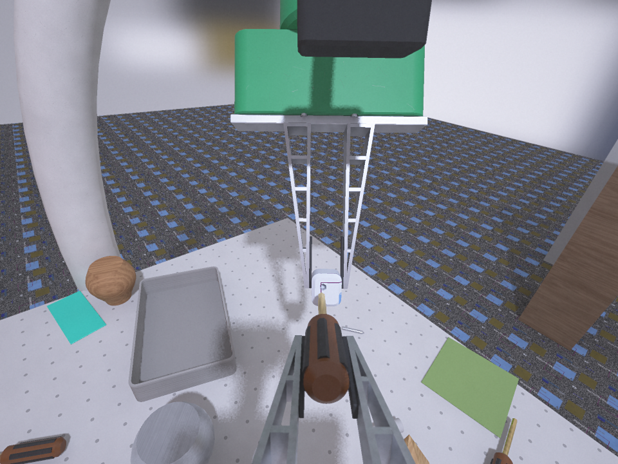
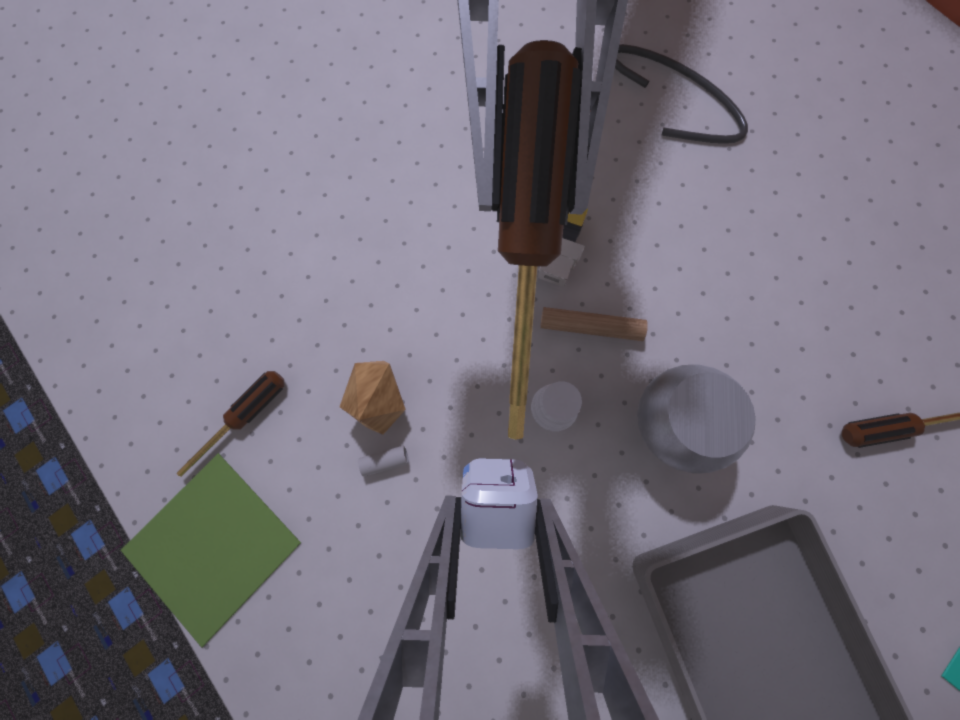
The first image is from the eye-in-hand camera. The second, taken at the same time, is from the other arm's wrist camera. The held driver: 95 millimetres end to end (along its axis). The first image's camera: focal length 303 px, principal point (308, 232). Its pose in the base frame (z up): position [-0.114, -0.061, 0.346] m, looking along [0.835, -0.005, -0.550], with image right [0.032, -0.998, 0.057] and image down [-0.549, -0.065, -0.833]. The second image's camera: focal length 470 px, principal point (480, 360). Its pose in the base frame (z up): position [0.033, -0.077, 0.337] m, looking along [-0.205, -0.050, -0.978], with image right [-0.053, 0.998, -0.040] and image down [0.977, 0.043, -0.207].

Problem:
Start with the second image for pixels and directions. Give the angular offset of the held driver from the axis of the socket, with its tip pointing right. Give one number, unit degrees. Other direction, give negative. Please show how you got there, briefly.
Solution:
Tip at (515, 436)
50 mm back along its center line: (529, 252)
If it were straight, that would be at (525, 252)
The difference has a component of 3.7 px right
At about 4.0 px/mm, that's 3.7 / 4.0 = 0.9 mm
Its back end leans asin(0.9 / 50) = 1° that way, so its tip points left
Final answer: -1
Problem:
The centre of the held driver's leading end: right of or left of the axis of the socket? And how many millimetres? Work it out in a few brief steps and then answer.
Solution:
Tip at (515, 436), socket at (508, 479)
Gap along the axis ≈ 12.0 mm
Pushed straight in, it lands at (513, 475)
Its miss has a component of 4.6 px right
Scale that way ≈ 3.55 px/mm
Offset = 4.6 / 3.55 = 1.3 mm
Final answer: 1.3 mm right
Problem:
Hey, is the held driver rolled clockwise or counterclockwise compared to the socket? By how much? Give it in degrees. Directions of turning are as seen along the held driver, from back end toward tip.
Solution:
Can't tell exactly from this view: probably between 8° clockwise and 20° counterclockwise. I'd look again from closer, or from another side.
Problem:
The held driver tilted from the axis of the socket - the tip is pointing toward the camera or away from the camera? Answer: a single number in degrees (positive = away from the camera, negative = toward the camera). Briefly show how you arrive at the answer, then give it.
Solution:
If it were straight, the held driver would be seen about 66° from end-on
It's seen about 66° from end-on
Its back end leans 66 - 66 = 0°
Final answer: 0
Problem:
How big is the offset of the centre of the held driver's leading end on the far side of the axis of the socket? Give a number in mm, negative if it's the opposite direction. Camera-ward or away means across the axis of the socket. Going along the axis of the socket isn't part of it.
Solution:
2.1
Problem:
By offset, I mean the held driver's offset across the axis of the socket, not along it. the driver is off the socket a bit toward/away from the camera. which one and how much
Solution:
away, 2.1 mm
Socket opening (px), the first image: (323, 287)
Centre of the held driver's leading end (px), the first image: (321, 295)
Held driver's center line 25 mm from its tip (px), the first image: (322, 310)
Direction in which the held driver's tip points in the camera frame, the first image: [0.02, -0.12, 0.99]
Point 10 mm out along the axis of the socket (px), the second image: (510, 446)
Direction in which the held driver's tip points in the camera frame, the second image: [-0.05, 0.97, 0.26]
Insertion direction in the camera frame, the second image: [-0.03, 0.97, 0.25]
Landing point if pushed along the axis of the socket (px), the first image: (320, 289)
